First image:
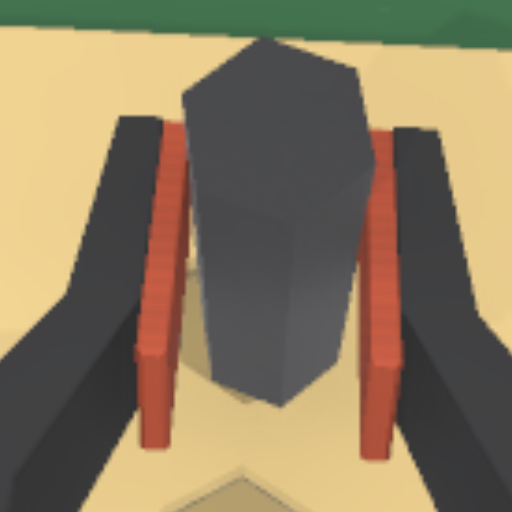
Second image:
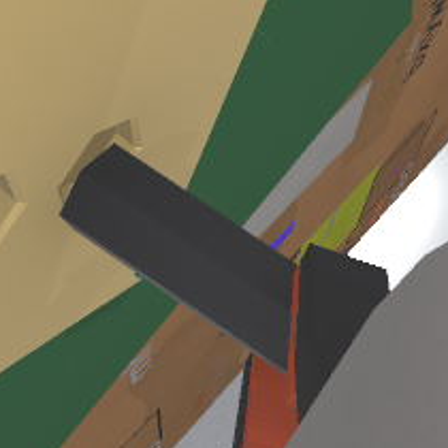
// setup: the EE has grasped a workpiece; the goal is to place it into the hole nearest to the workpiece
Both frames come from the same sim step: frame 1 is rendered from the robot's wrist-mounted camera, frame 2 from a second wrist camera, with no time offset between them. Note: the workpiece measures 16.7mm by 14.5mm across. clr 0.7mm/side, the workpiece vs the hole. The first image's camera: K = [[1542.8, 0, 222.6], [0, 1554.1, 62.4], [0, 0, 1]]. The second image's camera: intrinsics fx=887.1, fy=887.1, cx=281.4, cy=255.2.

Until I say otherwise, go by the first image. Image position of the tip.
x=269, y=336
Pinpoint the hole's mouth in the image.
x=249, y=314
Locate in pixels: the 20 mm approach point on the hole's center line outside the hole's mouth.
x=252, y=277
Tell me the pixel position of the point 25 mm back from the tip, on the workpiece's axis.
x=272, y=266
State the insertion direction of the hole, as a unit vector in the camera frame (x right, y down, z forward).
[0.00, 0.34, 0.94]
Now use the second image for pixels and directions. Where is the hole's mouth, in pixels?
x=102, y=167
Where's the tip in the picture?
x=92, y=186
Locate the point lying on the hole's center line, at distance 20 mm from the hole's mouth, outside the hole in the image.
x=194, y=241
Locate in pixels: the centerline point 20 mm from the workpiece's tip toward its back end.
x=192, y=254
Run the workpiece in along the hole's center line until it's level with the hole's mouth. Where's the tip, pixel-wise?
x=88, y=182
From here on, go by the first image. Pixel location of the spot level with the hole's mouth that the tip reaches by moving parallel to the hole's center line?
x=269, y=337
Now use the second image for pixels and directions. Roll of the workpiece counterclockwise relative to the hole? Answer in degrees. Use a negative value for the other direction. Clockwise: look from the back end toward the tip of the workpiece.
+11
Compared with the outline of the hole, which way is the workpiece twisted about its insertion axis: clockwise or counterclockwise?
It's twisted counterclockwise.
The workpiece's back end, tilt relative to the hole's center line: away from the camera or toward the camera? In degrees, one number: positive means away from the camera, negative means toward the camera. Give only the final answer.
+4
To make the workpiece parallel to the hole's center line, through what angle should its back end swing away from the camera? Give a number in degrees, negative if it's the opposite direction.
-4
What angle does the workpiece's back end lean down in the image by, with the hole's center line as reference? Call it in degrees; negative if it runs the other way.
-5
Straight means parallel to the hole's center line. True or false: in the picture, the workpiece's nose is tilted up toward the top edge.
False
